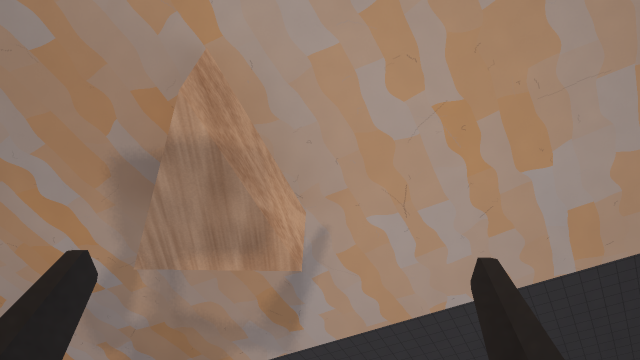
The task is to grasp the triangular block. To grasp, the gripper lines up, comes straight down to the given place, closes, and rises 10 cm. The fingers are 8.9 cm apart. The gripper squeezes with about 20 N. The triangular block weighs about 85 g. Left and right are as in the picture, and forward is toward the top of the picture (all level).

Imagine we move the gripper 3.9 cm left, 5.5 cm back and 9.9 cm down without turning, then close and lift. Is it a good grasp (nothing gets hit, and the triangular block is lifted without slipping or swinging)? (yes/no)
yes

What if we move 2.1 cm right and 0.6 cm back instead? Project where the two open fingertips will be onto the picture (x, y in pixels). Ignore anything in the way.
(186, 279) and (557, 287)

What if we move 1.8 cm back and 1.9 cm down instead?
(139, 256) and (444, 261)

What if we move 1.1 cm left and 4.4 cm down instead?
(117, 158) and (401, 163)
